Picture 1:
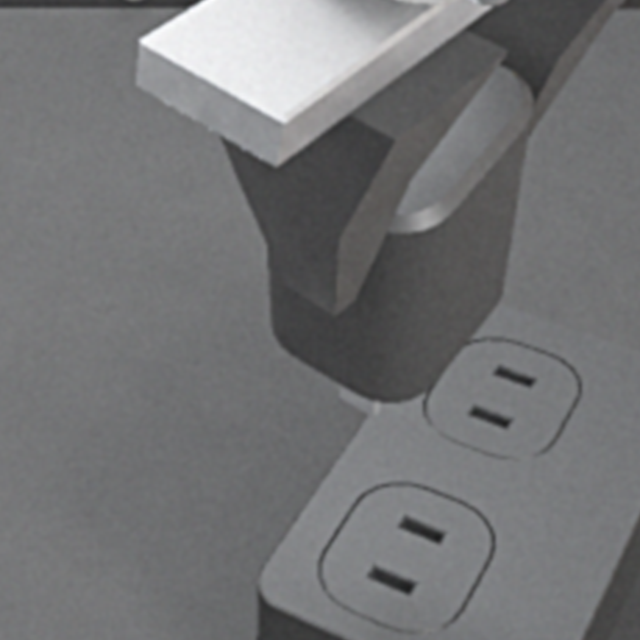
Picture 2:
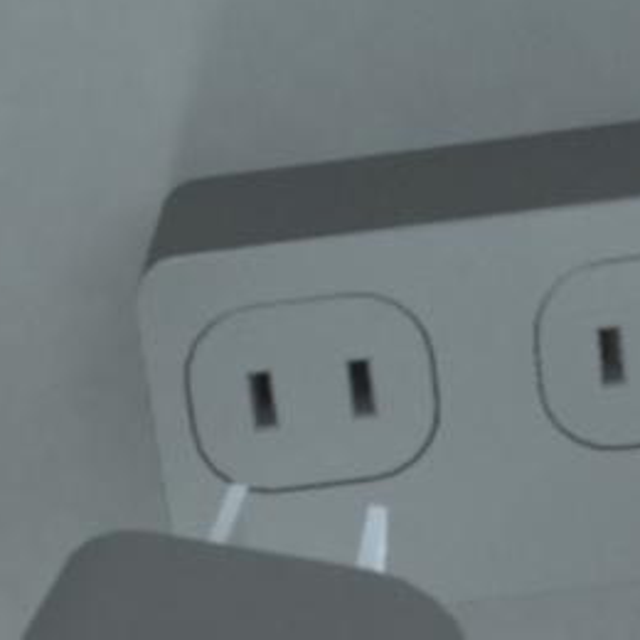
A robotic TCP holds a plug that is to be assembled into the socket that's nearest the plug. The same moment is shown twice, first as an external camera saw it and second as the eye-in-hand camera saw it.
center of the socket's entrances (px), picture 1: [407, 554]
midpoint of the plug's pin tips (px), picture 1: [382, 377]
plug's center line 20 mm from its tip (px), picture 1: [387, 302]
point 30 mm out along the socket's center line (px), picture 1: [422, 430]
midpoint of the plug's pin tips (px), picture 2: [308, 522]
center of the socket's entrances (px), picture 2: [312, 394]
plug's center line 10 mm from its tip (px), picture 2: [285, 601]
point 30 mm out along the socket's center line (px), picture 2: [325, 532]
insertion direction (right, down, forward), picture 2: [0.01, -0.15, 0.99]
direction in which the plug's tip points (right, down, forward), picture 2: [0.24, -0.24, 0.94]
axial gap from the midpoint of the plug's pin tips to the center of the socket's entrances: 39 mm
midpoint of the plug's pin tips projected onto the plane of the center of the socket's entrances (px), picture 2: [296, 343]
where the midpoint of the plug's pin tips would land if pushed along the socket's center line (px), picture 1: [366, 542]

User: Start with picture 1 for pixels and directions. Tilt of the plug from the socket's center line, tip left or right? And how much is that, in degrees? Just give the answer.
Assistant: 1° right

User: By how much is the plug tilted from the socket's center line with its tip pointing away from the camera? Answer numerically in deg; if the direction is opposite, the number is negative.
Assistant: +14

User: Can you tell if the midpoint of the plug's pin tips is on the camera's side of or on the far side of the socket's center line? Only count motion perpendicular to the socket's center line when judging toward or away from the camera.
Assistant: far side

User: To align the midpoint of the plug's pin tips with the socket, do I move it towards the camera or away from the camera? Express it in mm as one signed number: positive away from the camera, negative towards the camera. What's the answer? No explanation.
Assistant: -1

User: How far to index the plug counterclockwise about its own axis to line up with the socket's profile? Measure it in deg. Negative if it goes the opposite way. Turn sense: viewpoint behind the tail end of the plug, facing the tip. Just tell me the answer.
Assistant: +9

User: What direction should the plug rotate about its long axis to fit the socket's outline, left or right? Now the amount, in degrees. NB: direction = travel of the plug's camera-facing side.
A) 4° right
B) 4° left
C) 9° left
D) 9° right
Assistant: D
